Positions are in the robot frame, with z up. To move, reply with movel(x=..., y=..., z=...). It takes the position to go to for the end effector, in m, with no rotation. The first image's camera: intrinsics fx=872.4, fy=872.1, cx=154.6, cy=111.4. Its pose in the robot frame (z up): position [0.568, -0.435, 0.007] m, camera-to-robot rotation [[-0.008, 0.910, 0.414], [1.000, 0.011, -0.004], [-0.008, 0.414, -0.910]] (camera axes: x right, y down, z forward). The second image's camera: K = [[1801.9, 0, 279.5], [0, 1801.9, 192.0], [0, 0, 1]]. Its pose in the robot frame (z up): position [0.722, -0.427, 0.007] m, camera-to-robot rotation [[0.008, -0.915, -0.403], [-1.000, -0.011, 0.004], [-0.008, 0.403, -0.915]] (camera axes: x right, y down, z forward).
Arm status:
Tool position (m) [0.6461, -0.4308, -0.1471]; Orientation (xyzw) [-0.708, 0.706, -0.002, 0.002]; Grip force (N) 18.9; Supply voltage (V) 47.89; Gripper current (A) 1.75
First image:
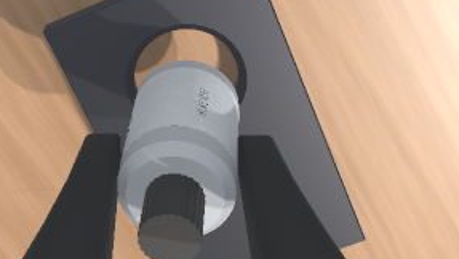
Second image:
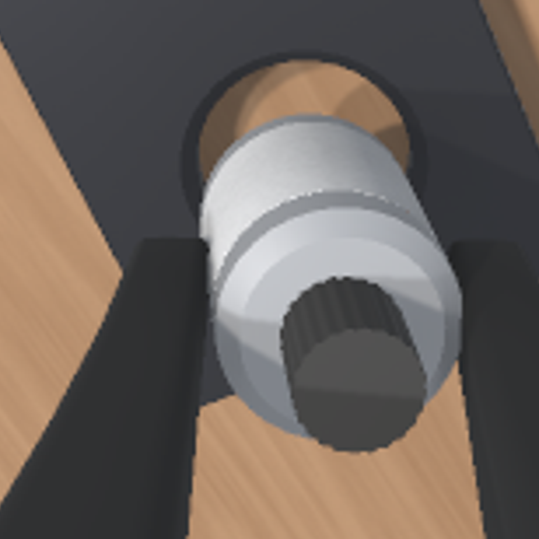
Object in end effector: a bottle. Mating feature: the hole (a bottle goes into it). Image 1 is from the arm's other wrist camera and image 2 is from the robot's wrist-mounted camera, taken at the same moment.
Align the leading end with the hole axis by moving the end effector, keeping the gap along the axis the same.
movel(x=0.6461, y=-0.4308, z=-0.1471)
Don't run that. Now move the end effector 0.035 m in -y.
movel(x=0.6461, y=-0.4658, z=-0.1471)
